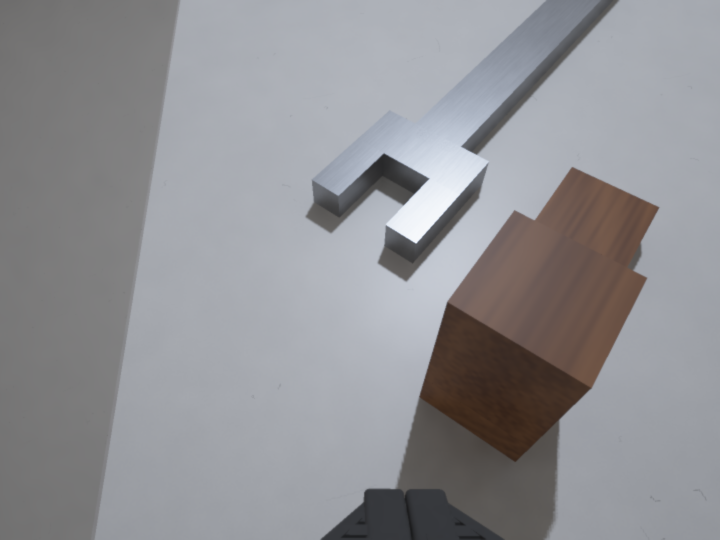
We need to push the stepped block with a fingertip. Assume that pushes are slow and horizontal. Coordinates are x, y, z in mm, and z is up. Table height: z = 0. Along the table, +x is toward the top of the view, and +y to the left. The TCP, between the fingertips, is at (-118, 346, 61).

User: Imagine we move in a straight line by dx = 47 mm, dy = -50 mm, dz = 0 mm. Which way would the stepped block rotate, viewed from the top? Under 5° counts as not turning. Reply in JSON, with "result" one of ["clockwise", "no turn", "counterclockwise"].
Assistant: {"result": "counterclockwise"}
